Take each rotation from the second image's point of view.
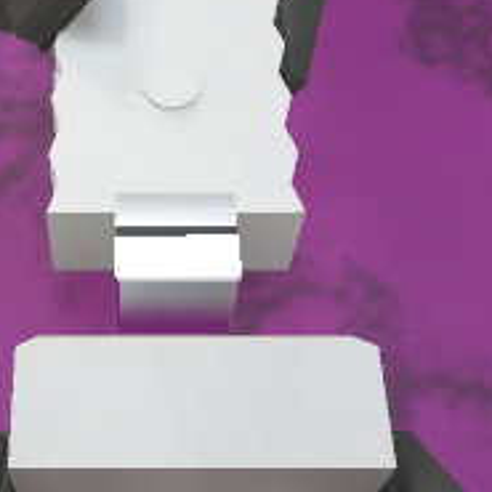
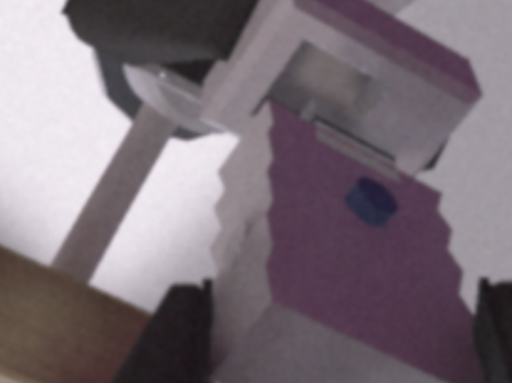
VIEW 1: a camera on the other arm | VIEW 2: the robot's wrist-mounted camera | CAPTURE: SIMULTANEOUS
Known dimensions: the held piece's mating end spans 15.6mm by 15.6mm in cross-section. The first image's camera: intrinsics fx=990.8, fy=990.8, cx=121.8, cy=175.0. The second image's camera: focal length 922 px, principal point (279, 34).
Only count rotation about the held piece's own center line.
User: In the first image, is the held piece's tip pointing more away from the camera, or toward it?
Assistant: toward
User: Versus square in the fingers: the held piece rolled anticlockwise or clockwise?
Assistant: clockwise
